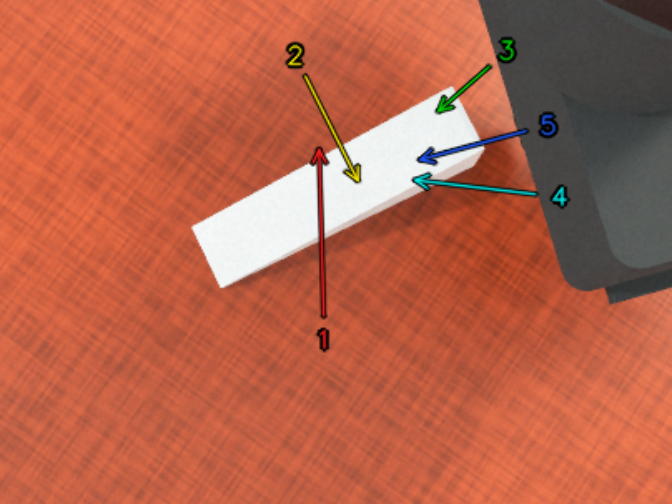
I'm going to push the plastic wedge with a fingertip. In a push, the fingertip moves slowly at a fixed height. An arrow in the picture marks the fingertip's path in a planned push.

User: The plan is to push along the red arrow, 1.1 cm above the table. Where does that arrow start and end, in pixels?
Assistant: From (323, 316) to (319, 149)

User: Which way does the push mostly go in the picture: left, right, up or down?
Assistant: up

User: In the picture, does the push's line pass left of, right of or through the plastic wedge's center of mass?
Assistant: Left of it

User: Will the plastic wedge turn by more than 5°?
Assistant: Yes.
